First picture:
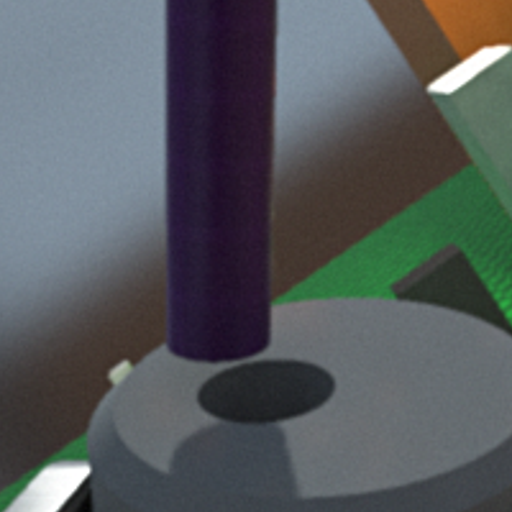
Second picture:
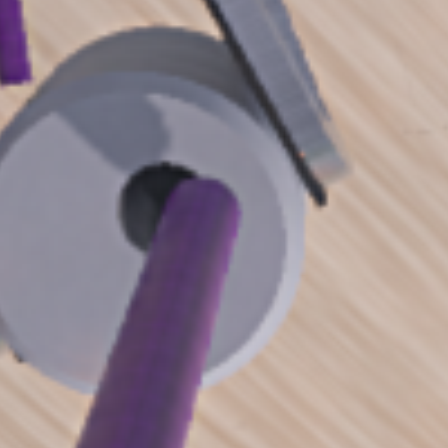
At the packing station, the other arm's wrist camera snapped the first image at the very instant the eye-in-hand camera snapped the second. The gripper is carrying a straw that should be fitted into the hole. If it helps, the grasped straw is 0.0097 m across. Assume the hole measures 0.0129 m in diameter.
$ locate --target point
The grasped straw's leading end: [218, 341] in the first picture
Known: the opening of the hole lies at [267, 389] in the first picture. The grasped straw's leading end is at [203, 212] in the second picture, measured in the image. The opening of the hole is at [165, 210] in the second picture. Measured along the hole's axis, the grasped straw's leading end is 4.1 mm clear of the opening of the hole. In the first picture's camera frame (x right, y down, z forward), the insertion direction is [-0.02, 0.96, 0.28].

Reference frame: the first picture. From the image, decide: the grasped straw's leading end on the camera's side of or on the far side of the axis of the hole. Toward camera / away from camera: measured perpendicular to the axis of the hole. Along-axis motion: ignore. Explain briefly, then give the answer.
The first picture: leading end at [218, 341], hole at [267, 389]
The second picture: leading end at [203, 212], hole at [165, 210]
Let g be the gap along the axis, d the offset away from the first picture's camera, and s the offset to the right in the first picture
s ≈ -4.2 mm
In the first picture it looks 4.9 mm out along the axis: 0.89 g + 0.46 d + 0.01 s = 4.9
In the second picture it looks 4.7 mm across the axis (right is positive): 0.87 d - 0.49 s = 4.7
Solving: g = 4.0 mm, d = 3.0 mm
Answer: far side
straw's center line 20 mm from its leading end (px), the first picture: [220, 139]
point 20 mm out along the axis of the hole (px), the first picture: [256, 190]
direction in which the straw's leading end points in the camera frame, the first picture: [-0.07, 0.97, 0.24]
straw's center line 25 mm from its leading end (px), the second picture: [184, 272]
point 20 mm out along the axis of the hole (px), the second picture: [153, 246]
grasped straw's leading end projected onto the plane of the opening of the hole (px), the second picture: [205, 206]
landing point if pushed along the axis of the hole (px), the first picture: [221, 380]
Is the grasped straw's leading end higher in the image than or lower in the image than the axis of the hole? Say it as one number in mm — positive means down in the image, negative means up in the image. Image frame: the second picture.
-0.6
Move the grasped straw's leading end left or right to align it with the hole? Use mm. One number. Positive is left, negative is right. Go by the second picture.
5.1
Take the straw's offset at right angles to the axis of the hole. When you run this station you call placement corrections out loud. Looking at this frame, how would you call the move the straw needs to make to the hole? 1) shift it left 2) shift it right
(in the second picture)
1
